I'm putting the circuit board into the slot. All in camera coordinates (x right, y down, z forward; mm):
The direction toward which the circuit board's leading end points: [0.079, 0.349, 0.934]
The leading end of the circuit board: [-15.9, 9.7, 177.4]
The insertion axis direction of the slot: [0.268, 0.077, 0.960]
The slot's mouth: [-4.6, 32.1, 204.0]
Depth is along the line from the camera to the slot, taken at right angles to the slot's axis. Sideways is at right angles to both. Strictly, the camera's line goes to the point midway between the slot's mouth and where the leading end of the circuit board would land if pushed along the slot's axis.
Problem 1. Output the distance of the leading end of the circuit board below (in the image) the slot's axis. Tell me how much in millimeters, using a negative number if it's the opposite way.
-20.5

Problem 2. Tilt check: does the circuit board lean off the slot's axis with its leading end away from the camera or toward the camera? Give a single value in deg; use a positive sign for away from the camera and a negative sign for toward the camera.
12.3

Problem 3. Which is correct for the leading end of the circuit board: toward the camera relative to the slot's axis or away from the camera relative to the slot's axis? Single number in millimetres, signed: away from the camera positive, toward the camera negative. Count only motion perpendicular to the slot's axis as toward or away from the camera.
1.5

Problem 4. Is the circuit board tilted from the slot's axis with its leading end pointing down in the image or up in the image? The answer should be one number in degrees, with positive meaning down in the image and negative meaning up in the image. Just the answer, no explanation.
14.8
